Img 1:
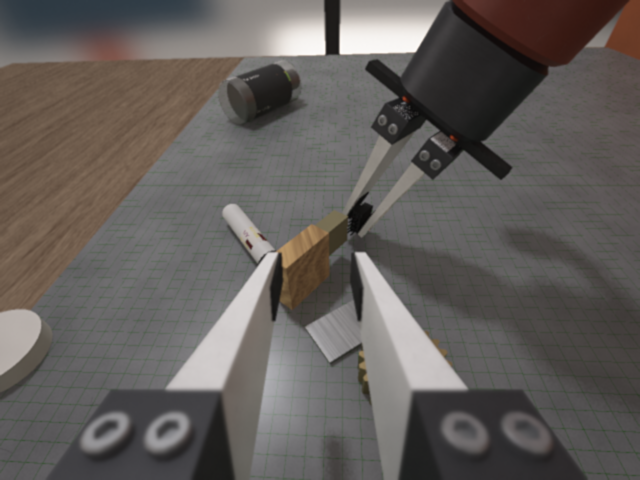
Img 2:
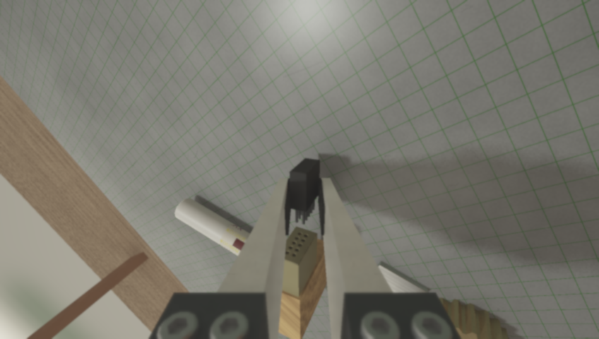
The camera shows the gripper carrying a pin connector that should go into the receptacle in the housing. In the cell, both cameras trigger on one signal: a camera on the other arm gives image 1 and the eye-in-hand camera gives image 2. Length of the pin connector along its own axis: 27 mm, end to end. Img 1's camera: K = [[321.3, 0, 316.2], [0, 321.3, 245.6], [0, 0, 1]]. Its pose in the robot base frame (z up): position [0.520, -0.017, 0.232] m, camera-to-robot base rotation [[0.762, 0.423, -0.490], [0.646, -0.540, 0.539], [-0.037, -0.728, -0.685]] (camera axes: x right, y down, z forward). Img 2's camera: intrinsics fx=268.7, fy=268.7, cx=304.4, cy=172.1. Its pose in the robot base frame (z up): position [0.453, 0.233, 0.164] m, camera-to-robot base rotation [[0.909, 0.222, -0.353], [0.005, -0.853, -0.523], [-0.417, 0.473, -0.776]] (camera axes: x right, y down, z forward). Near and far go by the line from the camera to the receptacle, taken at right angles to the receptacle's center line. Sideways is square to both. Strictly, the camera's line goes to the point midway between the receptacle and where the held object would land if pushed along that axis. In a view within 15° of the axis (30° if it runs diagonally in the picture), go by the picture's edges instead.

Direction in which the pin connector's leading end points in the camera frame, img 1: [-0.60, 0.47, -0.65]
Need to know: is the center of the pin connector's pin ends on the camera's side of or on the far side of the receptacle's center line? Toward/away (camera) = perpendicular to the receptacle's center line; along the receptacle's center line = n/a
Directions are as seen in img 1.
Far side
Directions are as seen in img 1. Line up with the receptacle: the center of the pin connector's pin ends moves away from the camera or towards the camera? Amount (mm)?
Towards, 7.3 mm
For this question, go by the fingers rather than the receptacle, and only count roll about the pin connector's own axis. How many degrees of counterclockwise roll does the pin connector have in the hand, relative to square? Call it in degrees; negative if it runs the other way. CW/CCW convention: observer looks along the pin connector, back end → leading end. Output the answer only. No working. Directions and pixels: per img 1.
-22
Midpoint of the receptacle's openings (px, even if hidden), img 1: (341, 225)
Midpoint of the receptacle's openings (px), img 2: (297, 243)
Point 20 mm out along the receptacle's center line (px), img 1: (356, 212)
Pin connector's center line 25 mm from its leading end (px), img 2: (305, 169)
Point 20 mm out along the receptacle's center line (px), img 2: (296, 212)
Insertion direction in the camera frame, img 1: [-0.65, 0.54, -0.54]
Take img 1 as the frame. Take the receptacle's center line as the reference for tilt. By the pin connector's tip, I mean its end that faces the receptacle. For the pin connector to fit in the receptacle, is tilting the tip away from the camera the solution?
Yes
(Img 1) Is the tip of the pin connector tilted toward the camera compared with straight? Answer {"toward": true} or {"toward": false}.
{"toward": true}
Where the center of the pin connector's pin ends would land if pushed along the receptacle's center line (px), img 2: (305, 232)
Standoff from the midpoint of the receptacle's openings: 11.4 mm
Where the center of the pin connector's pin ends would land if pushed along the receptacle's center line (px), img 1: (341, 234)
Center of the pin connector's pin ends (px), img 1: (350, 227)
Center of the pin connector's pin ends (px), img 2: (305, 215)
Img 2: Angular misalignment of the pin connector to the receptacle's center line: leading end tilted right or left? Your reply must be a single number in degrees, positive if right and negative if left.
0
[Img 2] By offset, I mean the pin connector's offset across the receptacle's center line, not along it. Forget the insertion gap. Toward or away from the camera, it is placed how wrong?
Too far away from the camera
